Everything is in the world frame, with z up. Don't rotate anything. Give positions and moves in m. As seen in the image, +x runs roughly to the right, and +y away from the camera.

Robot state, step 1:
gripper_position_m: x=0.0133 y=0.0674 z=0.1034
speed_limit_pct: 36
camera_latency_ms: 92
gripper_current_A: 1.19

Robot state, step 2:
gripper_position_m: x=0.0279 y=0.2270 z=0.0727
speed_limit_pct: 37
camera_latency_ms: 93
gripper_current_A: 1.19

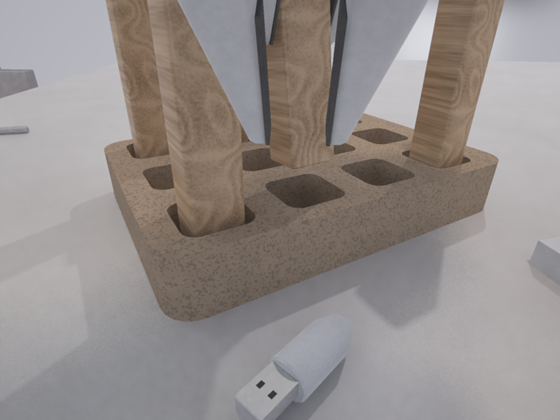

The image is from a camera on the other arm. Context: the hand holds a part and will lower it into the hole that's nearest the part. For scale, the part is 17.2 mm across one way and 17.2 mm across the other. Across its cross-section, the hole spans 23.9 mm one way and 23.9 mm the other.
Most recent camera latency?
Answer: 93 ms

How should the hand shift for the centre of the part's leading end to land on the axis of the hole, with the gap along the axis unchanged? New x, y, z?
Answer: x=0.0293 y=0.2255 z=0.0727

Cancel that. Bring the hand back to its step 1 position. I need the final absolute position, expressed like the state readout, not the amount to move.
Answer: x=0.0133 y=0.0674 z=0.1034
